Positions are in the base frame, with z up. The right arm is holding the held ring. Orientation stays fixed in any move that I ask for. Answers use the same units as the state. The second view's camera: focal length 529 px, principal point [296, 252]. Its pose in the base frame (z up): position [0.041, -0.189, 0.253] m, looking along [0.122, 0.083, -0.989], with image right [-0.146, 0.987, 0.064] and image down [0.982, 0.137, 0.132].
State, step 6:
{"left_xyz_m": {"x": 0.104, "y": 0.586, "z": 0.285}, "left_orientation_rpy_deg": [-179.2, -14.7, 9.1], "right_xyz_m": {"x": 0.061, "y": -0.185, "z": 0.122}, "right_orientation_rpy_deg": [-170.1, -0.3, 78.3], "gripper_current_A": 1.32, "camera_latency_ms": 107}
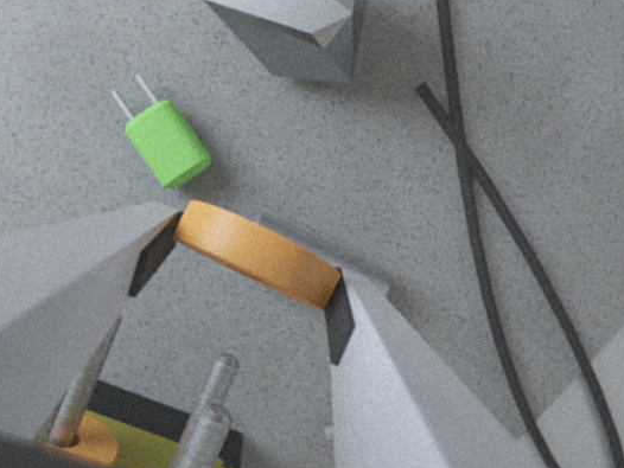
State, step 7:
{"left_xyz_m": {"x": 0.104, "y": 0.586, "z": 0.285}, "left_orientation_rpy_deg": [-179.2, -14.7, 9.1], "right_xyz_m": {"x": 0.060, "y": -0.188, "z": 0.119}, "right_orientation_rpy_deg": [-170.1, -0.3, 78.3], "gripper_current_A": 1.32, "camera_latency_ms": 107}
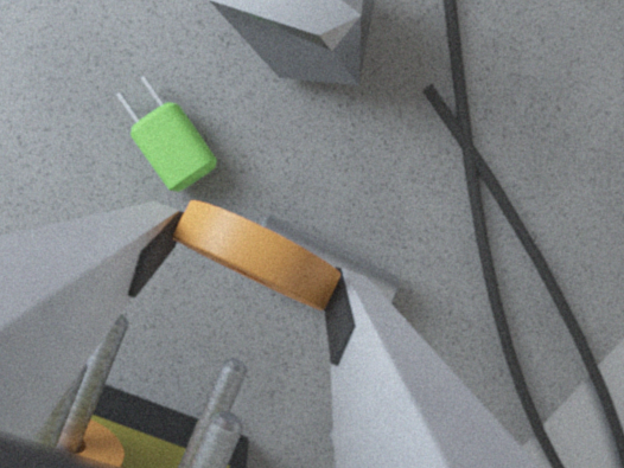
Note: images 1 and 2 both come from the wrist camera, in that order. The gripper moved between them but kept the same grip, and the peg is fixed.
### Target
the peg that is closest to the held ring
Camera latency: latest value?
107 ms
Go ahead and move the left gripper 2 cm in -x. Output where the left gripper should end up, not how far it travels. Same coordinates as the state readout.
{"x": 0.084, "y": 0.586, "z": 0.285}
